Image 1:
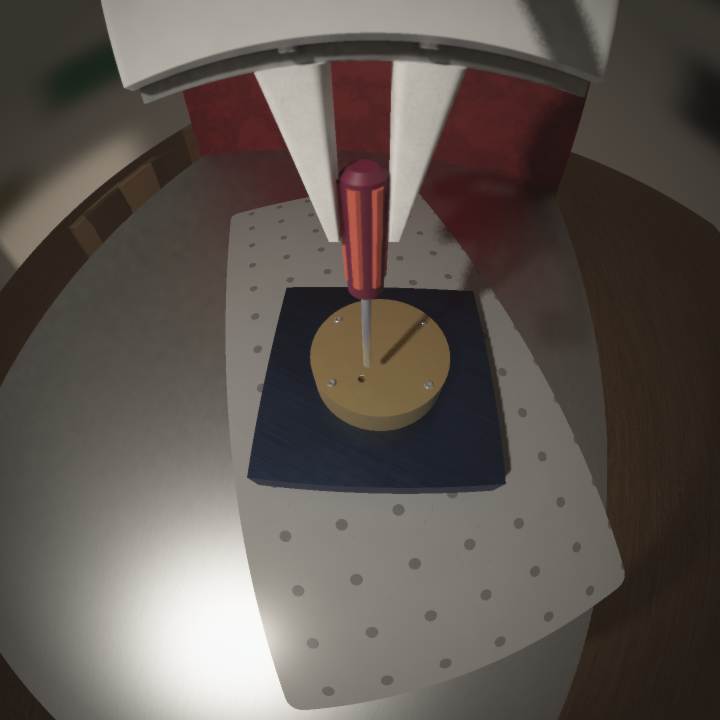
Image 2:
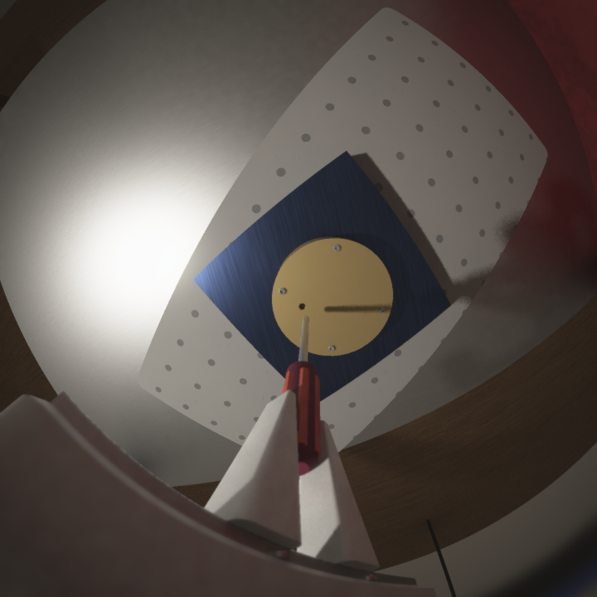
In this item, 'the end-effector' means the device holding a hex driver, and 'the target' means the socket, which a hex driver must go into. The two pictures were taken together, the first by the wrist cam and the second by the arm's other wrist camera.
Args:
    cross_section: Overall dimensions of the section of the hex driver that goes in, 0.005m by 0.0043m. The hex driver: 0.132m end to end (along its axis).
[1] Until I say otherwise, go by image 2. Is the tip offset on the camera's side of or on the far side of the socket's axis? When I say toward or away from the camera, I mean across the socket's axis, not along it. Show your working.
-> Image 2: tip at x=306, y=318, socket at x=302, y=306
Image 1: tip at x=367, y=364, socket at x=361, y=378
Let g be the gap along the axis, d the offset away from image 2's camera, and s the offset to the right in image 2
s ≈ 2.3 mm
In image 2 it looks 8.8 mm out along the axis: 0.3 g + 0.95 d - 0.02 s = 8.8
In image 1 it looks 8.8 mm out along the axis: 0.49 g - 0.56 d + 0.67 s = 8.8
Solving: g = 18.7 mm, d = 3.4 mm
So: Far side
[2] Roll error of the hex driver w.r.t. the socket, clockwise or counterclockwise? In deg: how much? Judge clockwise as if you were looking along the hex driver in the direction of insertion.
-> Hard to tell from this view: somewhere between 11° clockwise and 24° counterclockwise. I'd look again from closer, or from another side.
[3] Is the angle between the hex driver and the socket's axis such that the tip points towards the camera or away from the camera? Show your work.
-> Tip at x=306, y=318
50 mm back along its center line: x=303, y=350
If it were straight, that would be at x=308, y=347
The difference has a component of 3.1 px away from the camera
At about 1.52 px/mm, that's 3.1 / 1.52 = 2.0 mm
Its rear end leans asin(2.0 / 50) = 2° that way, so its tip points towards the camera
So: Towards
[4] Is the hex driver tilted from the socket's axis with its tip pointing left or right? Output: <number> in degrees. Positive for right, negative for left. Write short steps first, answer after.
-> Tip at x=306, y=318
50 mm back along its center line: x=303, y=350
If it were straight, that would be at x=308, y=347
The difference has a component of 4.8 px left
At about 1.72 px/mm, that's 4.8 / 1.72 = 2.8 mm
Its rear end leans asin(2.8 / 50) = 3° that way, so its tip points right
So: 3
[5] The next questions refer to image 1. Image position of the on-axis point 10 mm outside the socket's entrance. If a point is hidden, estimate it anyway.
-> x=361, y=371
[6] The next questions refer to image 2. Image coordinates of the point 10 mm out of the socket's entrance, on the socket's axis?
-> x=302, y=310
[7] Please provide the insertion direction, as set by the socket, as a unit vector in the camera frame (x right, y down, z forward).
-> [0.00, -0.27, 0.96]
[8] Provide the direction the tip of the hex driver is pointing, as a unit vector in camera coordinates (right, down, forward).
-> [0.05, -0.32, 0.95]
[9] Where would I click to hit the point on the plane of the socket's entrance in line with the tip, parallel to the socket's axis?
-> x=305, y=310
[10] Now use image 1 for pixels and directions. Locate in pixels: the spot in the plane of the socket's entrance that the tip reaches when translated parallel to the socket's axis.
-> x=367, y=378
